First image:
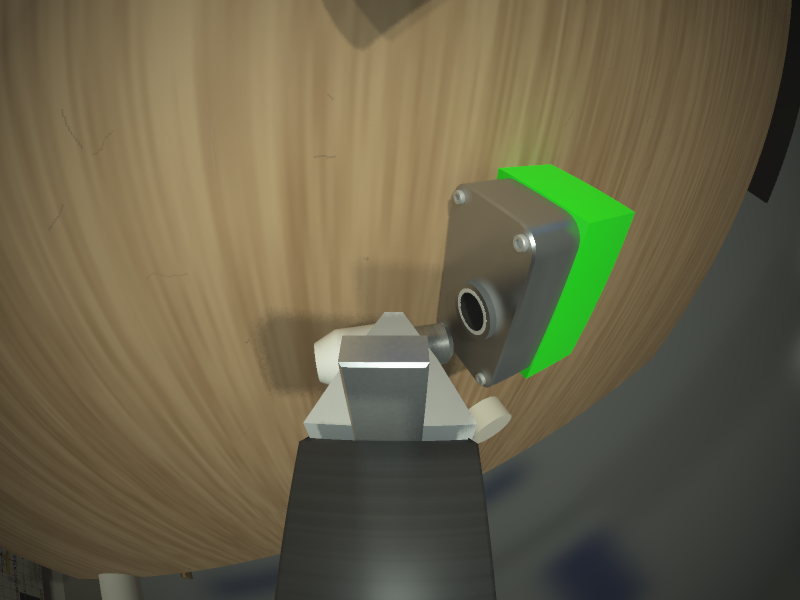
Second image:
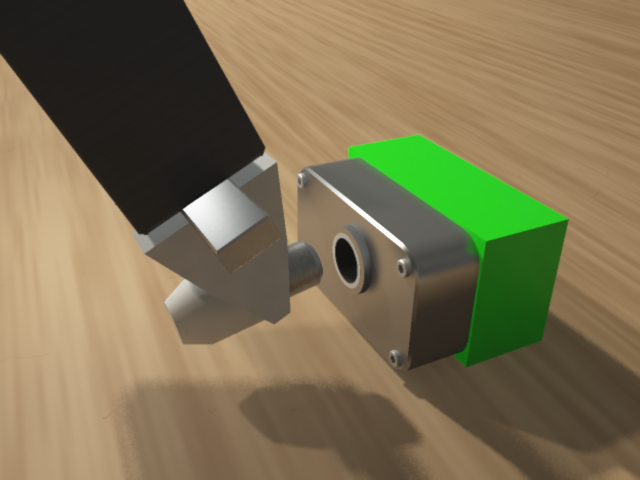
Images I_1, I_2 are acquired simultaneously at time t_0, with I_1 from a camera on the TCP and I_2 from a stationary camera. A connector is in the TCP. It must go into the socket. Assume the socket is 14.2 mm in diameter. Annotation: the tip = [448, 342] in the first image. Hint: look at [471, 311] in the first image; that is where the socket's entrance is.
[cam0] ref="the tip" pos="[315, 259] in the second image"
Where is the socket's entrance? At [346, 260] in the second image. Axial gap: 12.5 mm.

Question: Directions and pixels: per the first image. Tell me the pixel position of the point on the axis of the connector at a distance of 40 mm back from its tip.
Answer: [327, 361]
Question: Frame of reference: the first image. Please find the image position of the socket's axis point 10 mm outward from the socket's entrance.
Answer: [447, 320]
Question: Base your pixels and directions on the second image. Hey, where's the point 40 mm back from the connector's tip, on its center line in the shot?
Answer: [184, 318]
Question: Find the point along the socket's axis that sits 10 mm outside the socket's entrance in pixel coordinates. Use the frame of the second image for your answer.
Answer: [316, 268]
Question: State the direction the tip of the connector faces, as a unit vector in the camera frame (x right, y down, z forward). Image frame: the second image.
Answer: [0.88, -0.39, 0.28]
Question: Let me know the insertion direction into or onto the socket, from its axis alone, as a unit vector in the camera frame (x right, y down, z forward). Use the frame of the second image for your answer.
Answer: [0.89, -0.21, 0.40]
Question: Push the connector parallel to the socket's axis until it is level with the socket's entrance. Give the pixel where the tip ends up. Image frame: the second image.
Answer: [353, 250]
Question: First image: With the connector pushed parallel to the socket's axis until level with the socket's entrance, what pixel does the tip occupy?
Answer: [478, 330]
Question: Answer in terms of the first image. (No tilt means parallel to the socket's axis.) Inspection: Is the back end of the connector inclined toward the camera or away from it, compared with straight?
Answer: The back end is inclined 7° away from the camera.
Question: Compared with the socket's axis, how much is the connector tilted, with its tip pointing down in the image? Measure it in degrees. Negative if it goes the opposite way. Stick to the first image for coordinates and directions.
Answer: 10
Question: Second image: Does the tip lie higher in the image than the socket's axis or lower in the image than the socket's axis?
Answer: higher
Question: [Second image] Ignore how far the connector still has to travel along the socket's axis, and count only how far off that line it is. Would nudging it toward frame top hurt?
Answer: Yes
